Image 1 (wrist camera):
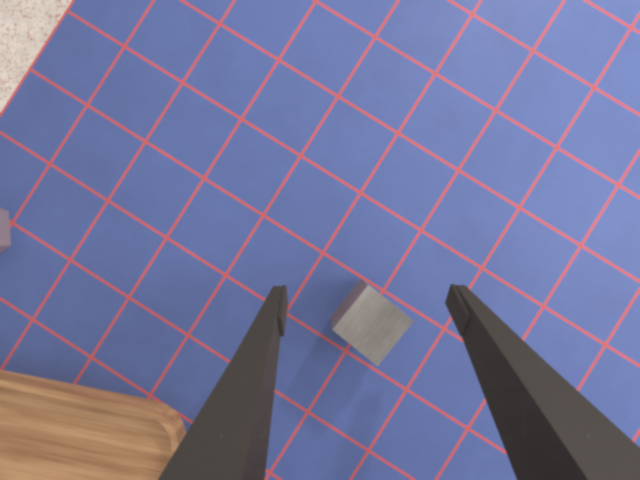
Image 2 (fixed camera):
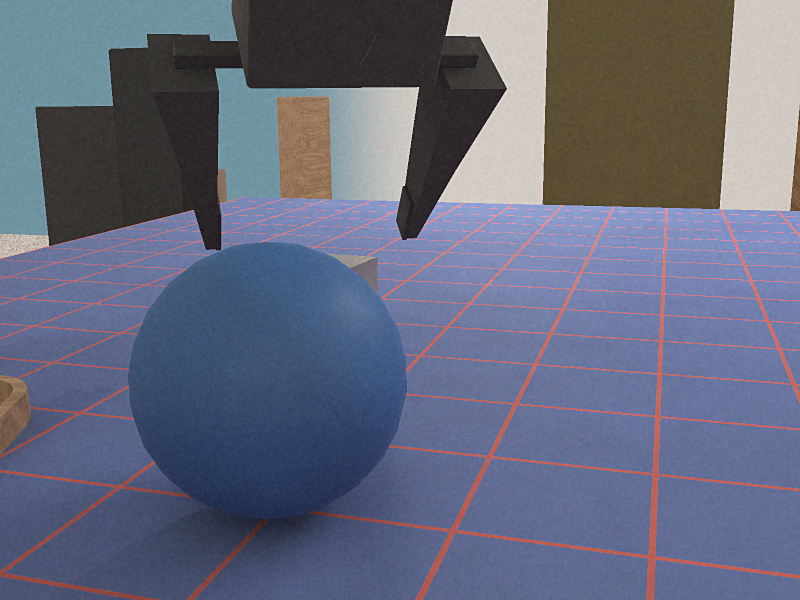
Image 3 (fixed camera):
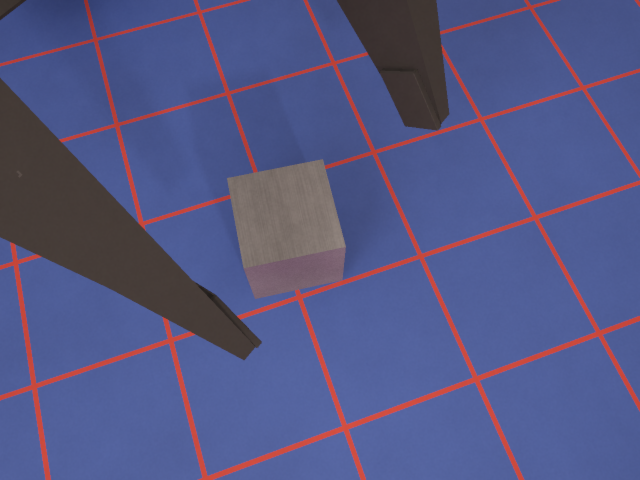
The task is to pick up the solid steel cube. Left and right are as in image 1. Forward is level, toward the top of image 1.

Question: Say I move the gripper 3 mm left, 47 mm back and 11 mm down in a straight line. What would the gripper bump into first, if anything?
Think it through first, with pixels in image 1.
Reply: Path of the gripper's tip: [367, 293] to [358, 377]
Height above the table: 40 mm to 28 mm
Nothing is in the way.
Answer: Nothing
